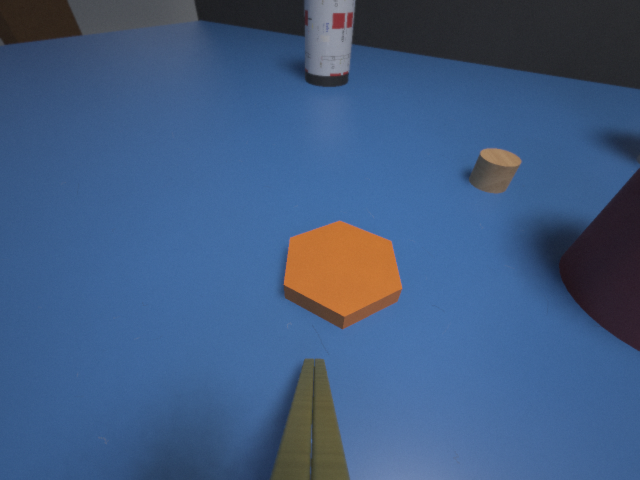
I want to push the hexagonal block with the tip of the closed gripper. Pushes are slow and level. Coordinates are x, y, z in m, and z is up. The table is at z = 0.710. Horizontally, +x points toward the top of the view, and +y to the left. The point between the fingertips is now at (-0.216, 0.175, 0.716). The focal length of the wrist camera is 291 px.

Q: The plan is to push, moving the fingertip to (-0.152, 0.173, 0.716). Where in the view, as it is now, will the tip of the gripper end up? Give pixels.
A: (318, 258)

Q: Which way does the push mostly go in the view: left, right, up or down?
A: up

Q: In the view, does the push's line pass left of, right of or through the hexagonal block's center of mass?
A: Left of it

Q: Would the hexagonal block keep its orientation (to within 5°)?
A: No.

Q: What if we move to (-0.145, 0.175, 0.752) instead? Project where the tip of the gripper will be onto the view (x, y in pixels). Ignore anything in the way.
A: (317, 202)

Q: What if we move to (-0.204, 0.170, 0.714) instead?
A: (324, 342)
